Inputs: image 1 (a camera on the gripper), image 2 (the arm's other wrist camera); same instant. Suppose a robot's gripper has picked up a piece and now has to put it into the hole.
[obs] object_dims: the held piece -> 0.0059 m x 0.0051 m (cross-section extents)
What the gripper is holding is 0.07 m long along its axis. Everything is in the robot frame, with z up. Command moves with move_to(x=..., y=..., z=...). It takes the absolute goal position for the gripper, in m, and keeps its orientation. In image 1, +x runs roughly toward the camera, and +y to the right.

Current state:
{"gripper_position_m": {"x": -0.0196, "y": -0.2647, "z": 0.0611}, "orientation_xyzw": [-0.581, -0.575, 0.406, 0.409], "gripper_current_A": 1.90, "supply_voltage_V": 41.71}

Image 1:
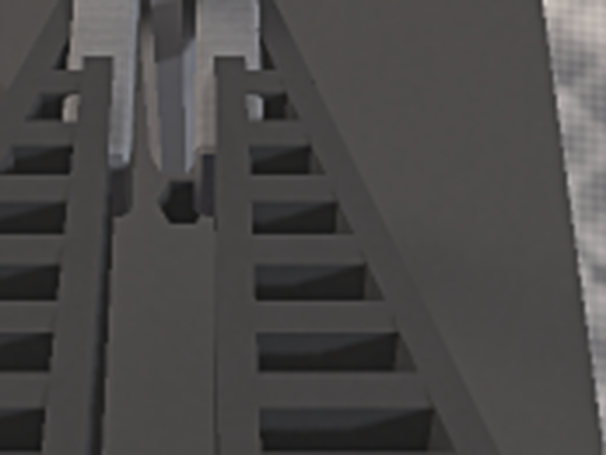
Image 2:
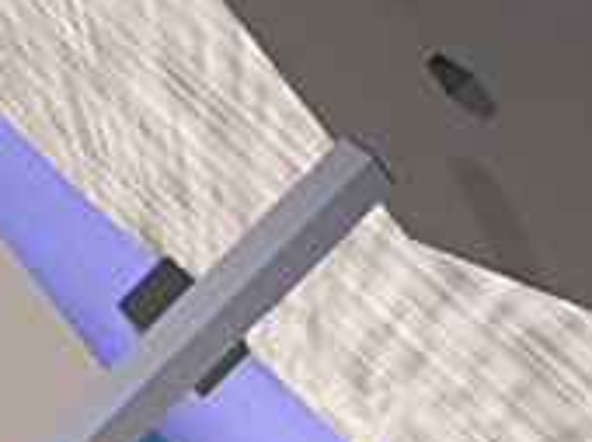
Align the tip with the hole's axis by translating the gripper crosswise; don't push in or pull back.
move_to(x=-0.0163, y=-0.2638, z=0.0611)

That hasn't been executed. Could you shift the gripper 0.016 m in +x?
move_to(x=-0.0036, y=-0.2647, z=0.0611)
